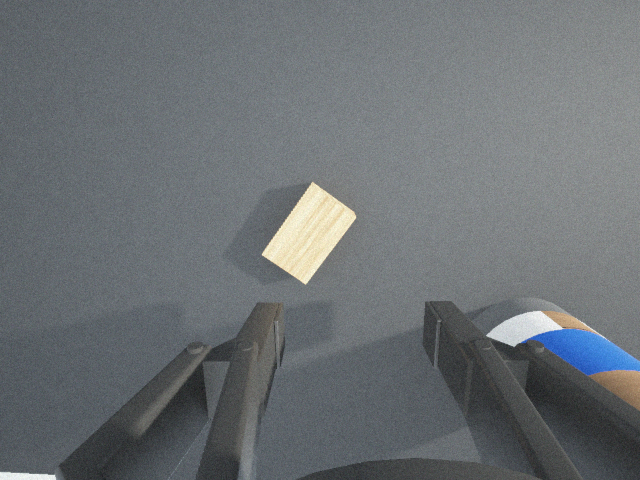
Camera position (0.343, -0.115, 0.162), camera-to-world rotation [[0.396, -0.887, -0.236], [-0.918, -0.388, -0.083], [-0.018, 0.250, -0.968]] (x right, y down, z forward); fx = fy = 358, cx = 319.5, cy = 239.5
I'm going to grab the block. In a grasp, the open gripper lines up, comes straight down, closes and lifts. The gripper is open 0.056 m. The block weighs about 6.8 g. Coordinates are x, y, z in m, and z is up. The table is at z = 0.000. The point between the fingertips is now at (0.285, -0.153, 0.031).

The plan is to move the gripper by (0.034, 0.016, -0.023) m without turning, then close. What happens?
A finger hits the block on the way in.

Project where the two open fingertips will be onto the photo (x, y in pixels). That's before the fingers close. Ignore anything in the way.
(286, 221) and (413, 220)

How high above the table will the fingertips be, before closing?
0.008 m
